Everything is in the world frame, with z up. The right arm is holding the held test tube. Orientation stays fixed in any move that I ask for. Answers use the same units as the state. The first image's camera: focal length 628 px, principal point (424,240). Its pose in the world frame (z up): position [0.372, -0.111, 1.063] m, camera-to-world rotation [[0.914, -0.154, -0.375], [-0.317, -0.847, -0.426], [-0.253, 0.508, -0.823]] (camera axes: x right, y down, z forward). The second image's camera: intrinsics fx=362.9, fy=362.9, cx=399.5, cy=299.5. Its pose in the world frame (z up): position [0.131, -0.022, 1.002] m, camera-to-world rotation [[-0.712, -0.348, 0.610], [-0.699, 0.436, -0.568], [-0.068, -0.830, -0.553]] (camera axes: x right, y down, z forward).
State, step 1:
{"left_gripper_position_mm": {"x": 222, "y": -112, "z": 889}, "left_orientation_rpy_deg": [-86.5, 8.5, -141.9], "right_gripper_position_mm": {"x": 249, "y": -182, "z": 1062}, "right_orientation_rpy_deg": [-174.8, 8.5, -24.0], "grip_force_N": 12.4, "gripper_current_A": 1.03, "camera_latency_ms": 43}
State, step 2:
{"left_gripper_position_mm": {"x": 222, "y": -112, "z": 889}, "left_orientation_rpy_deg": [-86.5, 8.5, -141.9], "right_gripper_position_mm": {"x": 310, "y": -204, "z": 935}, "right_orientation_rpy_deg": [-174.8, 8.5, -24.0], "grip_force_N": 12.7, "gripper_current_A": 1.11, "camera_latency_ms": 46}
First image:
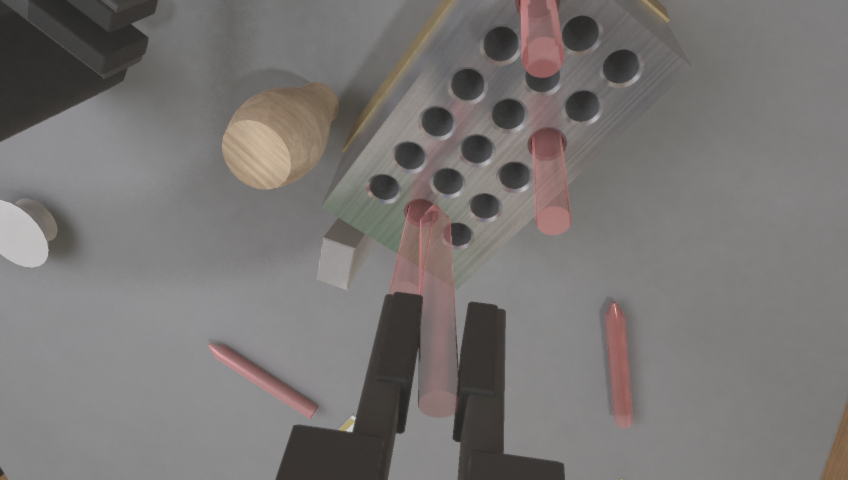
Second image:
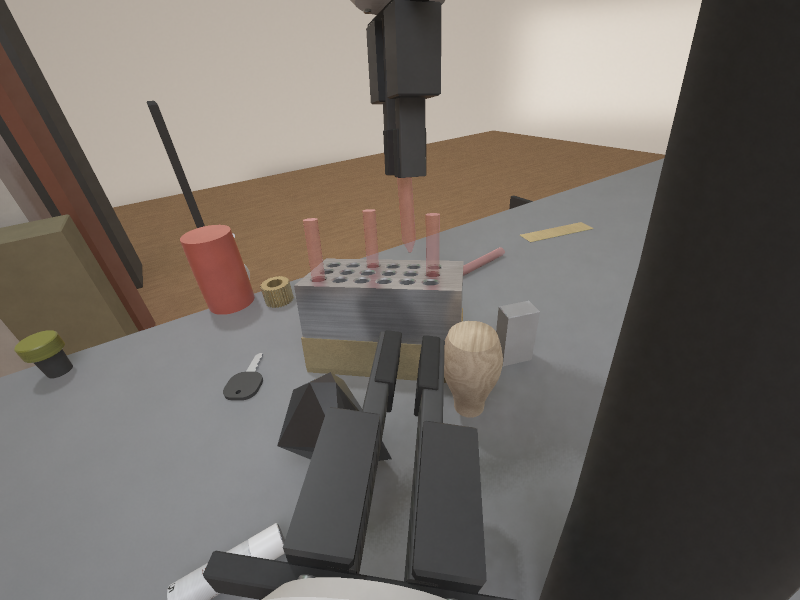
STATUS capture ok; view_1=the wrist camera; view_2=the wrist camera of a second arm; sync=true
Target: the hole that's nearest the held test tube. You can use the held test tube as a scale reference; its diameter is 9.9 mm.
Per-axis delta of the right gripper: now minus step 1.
{"x": 61, "y": -22, "z": -127}

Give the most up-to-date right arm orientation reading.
[-174.8, 8.5, -24.0]
